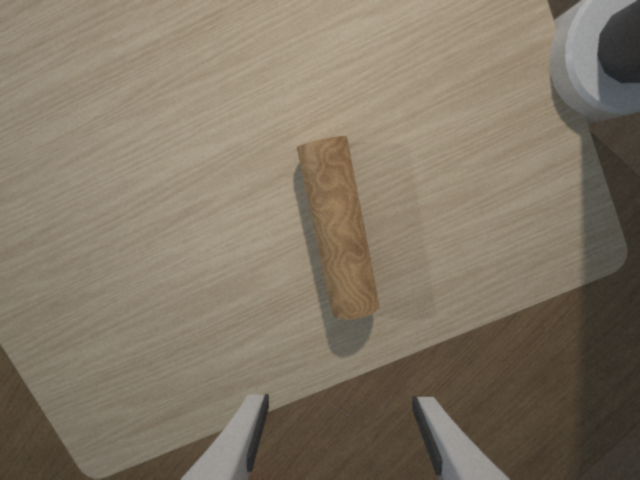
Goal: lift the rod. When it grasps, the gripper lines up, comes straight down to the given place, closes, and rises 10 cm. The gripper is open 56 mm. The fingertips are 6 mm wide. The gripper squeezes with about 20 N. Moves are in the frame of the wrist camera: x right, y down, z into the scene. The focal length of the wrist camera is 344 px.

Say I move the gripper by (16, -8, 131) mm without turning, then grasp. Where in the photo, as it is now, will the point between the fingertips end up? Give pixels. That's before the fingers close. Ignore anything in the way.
(350, 311)

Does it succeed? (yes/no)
no
